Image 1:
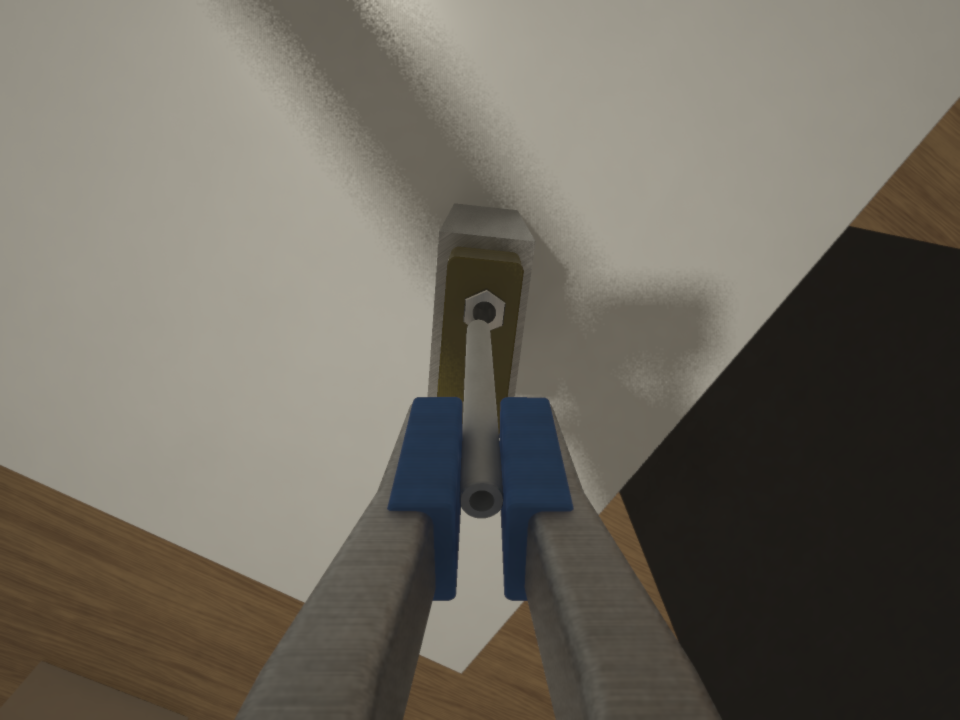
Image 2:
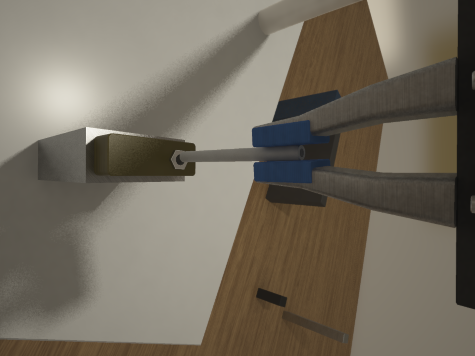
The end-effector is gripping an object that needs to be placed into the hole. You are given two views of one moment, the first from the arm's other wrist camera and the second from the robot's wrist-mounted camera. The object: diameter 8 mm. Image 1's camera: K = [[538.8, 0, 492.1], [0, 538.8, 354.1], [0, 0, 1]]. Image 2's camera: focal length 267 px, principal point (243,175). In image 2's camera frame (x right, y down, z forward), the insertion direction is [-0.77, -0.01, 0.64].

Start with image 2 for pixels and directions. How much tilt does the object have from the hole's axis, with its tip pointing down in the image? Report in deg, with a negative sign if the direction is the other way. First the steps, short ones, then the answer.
Tip at (184,156)
50 mm back along its center line: (234,155)
If it were straight, that would be at (234,154)
The difference has a component of 1.1 px down in the image
At about 1.61 px/mm, that's 1.1 / 1.61 = 0.7 mm
Its back end leans asin(0.7 / 50) = 1° that way, so its tip points up in the image
Answer: -1

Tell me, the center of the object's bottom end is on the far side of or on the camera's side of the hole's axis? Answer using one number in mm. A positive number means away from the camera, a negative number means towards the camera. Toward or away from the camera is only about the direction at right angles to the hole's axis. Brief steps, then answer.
Image 2: tip at (184,156), hole at (180,159)
Image 1: tip at (478,330), hole at (484,312)
Let g be the gap along the axis, d the offset away from image 2's camera, and s the offset downward in image 2
s ≈ -2.0 mm
In image 2 it looks 2.8 mm out along the axis: 0.6 g + 0.8 d + 0.01 s = 2.8
In image 1 it looks 6.1 mm out along the axis: 0.28 g - 0.96 d + 0.01 s = 6.1
Solving: g = 9.5 mm, d = -3.6 mm
Answer: -3.6

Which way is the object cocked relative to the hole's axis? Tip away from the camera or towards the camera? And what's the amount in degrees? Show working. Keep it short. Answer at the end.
Tip at (184,156)
50 mm back along its center line: (234,155)
If it were straight, that would be at (234,154)
The difference has a component of 0.1 px towards the camera
At about 1.07 px/mm, that's 0.1 / 1.07 = 0.1 mm
Its back end leans asin(0.1 / 50) = 0° that way
Answer: 0°
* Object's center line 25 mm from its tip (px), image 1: (478,356)
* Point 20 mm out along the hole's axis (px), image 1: (484,330)
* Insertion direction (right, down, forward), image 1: [-0.02, -0.36, 0.93]
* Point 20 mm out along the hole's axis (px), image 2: (197,159)
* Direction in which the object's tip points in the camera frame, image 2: [-0.77, -0.02, 0.64]
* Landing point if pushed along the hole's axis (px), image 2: (176,157)
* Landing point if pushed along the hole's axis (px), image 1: (478,322)

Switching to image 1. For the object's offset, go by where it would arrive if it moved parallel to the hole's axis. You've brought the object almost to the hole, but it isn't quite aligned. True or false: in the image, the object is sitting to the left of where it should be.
True

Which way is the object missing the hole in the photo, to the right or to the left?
It's missing it to the left.
